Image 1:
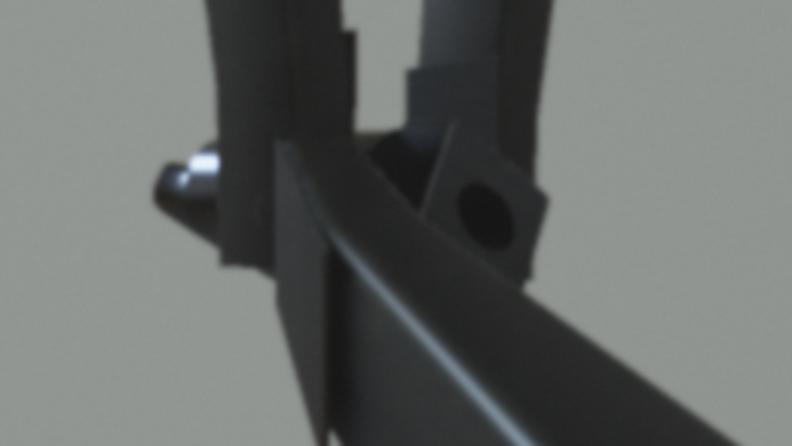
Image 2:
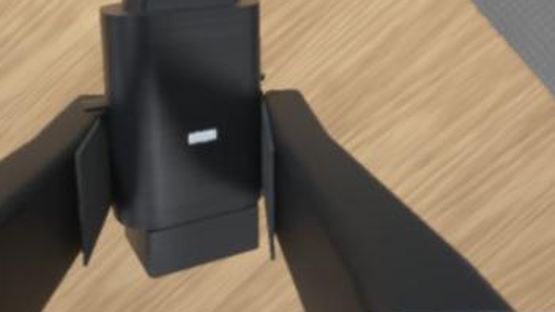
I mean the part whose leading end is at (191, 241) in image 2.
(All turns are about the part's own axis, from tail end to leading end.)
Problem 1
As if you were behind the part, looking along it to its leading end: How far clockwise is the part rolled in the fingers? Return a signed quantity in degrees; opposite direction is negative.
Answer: -24.5
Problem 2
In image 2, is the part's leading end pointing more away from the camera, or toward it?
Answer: Away
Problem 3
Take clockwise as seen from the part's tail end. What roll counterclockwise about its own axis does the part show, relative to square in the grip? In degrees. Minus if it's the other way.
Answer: 24.5
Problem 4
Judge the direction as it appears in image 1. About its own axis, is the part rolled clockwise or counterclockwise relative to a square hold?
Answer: Clockwise
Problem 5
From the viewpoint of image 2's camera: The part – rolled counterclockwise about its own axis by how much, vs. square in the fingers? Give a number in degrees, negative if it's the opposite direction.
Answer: 24.5
